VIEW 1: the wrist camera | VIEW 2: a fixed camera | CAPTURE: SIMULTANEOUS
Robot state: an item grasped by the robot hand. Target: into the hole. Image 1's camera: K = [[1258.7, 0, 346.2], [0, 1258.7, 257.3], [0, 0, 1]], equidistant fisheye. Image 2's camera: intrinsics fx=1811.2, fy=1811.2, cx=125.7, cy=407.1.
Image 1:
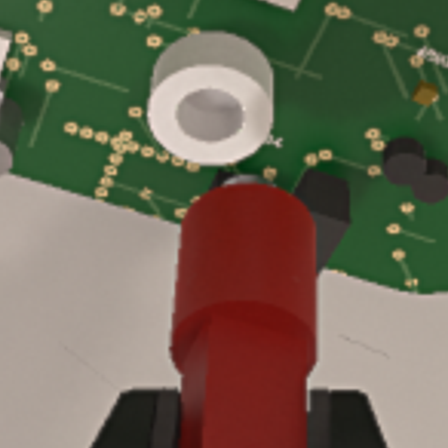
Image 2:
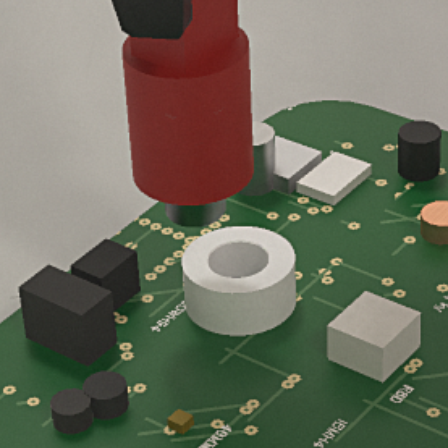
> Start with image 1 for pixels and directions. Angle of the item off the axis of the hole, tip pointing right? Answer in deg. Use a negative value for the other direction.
0
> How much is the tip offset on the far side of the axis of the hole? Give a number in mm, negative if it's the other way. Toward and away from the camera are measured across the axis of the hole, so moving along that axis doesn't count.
3.5
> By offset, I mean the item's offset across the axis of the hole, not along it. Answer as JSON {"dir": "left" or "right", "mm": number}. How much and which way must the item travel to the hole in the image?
{"dir": "left", "mm": 5.2}
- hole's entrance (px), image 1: (210, 116)
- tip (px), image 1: (249, 199)
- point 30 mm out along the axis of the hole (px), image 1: (196, 298)
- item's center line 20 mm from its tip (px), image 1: (244, 326)
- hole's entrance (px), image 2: (238, 258)
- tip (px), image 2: (195, 211)
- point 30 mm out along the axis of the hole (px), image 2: (227, 58)
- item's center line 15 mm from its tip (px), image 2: (189, 108)
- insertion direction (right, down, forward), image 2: [0.08, 0.76, 0.65]
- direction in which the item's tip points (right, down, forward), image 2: [0.08, 0.76, 0.65]
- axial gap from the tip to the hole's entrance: 10.5 mm
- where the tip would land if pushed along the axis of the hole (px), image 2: (200, 277)
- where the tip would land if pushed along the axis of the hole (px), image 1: (251, 141)
